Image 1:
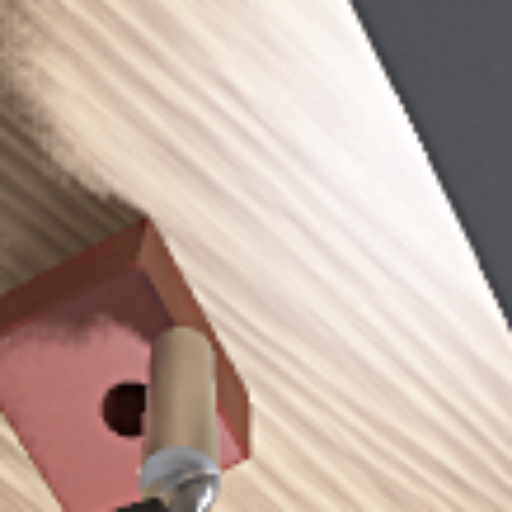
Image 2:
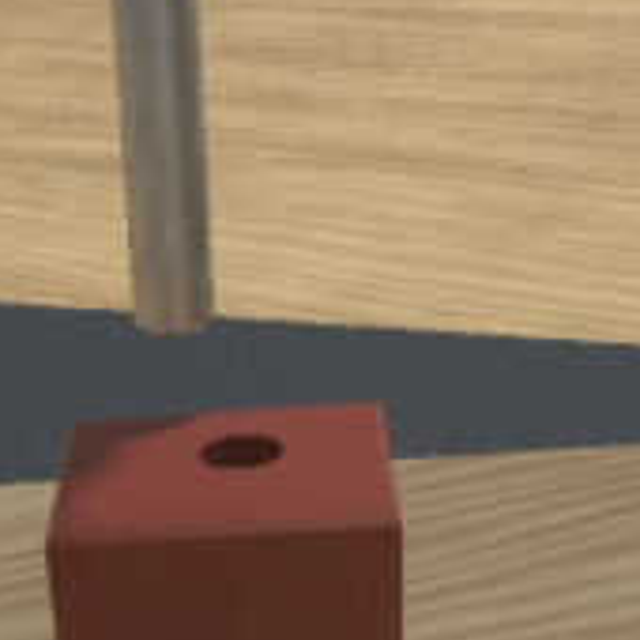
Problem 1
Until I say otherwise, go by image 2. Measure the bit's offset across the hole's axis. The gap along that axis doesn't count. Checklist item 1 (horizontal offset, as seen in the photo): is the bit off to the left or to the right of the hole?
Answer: Left
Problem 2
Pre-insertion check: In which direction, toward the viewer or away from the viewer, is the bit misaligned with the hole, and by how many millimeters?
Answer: Away from the viewer, 12.3 mm
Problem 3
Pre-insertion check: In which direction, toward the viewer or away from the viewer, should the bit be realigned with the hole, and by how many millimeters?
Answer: Toward the viewer, 12.3 mm
